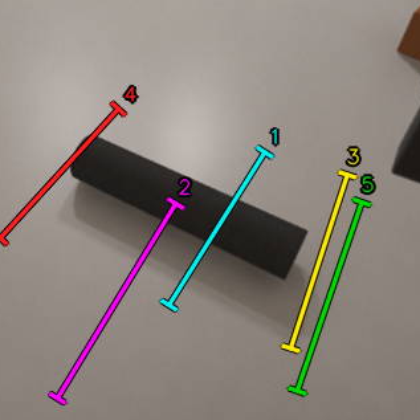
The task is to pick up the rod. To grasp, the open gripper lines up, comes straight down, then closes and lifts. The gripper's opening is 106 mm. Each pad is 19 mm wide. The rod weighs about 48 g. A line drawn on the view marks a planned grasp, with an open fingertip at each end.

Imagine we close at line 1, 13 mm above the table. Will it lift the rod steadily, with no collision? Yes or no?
Yes
